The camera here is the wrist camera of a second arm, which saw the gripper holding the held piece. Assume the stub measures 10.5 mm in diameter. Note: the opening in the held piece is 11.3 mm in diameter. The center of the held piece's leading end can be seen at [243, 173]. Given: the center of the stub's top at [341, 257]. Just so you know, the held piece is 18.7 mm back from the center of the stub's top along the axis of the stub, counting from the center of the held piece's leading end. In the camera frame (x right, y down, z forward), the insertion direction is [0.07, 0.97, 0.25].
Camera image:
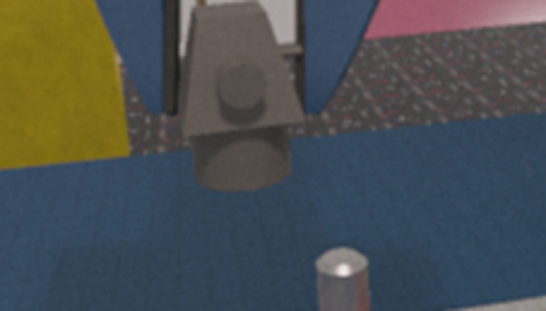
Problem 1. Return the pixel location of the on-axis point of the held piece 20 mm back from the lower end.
[234, 79]
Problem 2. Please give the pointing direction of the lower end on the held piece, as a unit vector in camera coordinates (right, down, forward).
[0.07, 0.97, 0.25]
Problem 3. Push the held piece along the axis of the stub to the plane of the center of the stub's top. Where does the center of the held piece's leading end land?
[250, 257]
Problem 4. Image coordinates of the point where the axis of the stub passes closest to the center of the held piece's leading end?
[335, 172]
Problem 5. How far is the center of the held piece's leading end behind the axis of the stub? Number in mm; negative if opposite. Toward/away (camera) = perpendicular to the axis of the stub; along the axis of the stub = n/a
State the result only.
3.3
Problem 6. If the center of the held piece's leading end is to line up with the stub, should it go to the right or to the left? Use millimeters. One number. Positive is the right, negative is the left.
18.8
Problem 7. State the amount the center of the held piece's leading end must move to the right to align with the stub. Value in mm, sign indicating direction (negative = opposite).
18.8
